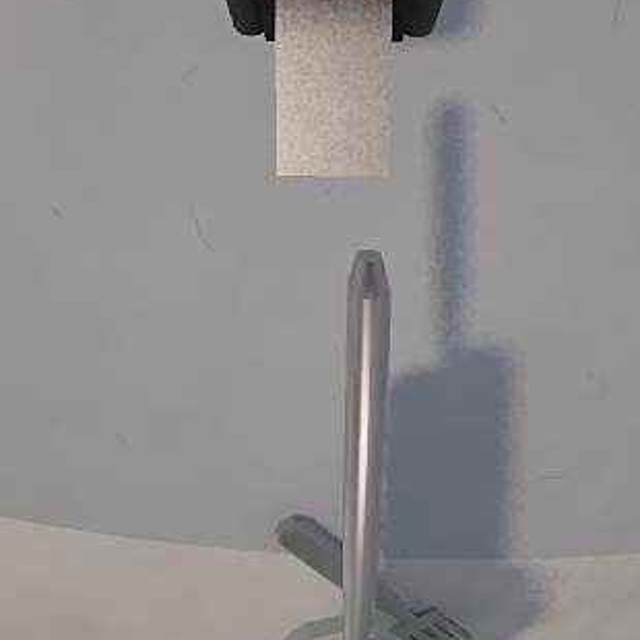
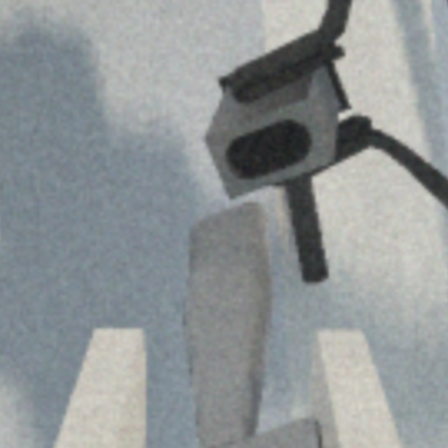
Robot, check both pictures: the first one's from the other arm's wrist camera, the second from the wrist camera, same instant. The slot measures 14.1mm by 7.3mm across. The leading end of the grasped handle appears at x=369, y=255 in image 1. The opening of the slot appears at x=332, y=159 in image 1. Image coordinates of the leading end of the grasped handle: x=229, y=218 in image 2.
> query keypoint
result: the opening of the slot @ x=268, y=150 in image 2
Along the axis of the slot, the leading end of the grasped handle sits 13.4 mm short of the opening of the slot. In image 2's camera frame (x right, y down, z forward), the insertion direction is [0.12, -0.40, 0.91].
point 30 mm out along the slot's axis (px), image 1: x=330, y=402
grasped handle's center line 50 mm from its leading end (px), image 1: x=358, y=587
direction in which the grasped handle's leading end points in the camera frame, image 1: [0.01, -0.99, -0.17]
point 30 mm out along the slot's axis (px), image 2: x=250, y=210
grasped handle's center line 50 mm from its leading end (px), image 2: x=228, y=336
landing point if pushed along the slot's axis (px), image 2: x=237, y=192
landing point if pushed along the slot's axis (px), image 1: x=372, y=148

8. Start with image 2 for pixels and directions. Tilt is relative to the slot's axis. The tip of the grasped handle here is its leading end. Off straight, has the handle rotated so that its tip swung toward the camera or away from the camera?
Away from the camera

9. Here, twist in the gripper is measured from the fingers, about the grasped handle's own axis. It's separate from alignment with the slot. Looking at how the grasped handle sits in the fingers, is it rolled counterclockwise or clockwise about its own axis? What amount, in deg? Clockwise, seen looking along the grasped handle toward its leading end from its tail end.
counterclockwise, 22 degrees

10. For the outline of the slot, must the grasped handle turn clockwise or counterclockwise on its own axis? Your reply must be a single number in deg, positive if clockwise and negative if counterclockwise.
-1

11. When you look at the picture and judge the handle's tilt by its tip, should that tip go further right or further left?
The tip should go further right.

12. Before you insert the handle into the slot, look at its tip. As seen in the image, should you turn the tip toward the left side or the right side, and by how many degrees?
The right side, 5 degrees

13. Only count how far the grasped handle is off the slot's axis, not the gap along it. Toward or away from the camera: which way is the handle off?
Away from the camera

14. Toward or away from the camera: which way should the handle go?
Toward the camera

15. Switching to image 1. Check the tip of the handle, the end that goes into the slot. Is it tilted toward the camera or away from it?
Away from it

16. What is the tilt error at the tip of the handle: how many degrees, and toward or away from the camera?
7° away from the camera

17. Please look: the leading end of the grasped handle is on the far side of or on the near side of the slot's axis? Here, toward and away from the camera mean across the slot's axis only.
far side
